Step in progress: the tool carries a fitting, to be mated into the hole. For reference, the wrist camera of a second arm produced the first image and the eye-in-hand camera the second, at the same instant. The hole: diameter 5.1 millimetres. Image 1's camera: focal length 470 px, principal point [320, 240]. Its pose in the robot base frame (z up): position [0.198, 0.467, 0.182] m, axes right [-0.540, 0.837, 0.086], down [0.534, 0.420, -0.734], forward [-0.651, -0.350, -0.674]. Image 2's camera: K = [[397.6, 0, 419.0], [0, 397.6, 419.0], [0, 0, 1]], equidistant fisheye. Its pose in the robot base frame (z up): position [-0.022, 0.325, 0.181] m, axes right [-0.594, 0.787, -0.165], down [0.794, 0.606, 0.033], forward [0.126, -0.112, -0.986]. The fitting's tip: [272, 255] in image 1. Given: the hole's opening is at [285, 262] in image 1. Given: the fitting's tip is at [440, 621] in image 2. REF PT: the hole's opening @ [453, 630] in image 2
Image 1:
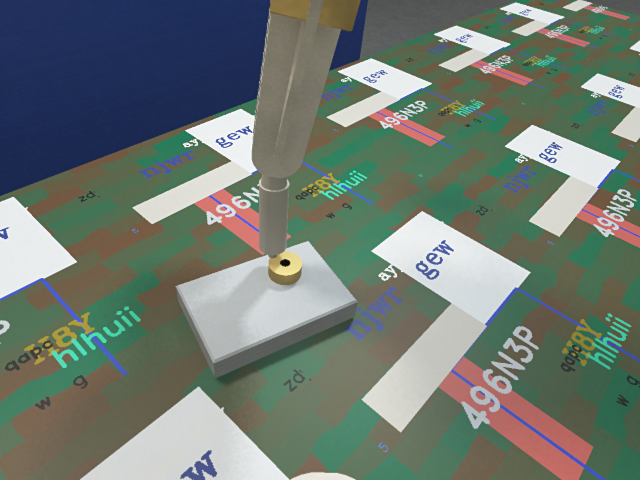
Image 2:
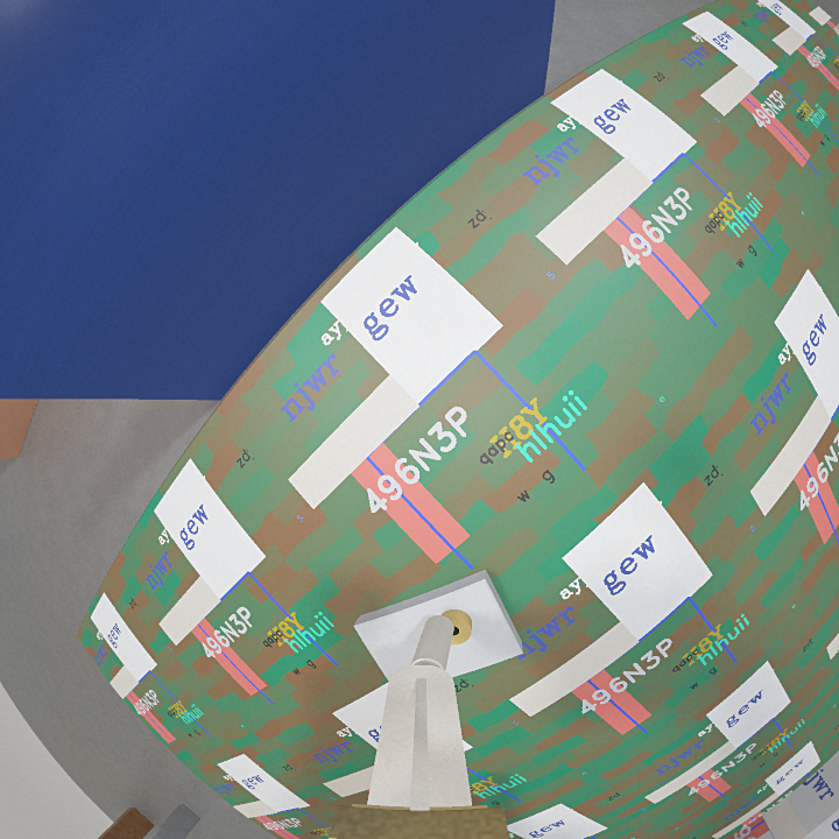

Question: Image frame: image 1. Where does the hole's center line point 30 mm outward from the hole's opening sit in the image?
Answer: [287, 214]
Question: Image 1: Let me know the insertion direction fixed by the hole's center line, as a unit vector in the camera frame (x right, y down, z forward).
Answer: [-0.09, 0.73, 0.67]
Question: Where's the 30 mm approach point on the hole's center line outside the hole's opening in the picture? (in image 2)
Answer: [446, 669]
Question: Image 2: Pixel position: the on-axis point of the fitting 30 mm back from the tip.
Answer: [431, 656]
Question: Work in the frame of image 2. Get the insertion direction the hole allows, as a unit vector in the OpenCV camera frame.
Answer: [0.17, -0.03, 0.99]
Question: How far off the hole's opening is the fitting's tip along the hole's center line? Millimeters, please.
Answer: 0.3 mm
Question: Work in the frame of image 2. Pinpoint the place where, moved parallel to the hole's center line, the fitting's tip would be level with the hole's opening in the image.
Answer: [440, 621]
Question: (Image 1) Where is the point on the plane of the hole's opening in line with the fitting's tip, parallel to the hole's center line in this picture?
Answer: [272, 255]
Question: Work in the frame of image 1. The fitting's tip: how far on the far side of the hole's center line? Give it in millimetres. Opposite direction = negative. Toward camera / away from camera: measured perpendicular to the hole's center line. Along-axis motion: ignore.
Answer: 4.6
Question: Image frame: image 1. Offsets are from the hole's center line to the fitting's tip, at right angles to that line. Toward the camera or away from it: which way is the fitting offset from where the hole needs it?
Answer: Away
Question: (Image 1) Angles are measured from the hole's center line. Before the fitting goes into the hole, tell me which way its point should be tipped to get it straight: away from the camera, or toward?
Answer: Away
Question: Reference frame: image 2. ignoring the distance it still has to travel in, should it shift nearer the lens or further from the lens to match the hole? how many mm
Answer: further from the lens, 3.9 mm
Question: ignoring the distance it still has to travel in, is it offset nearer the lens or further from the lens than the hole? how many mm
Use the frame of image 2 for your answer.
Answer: nearer the lens, 3.9 mm
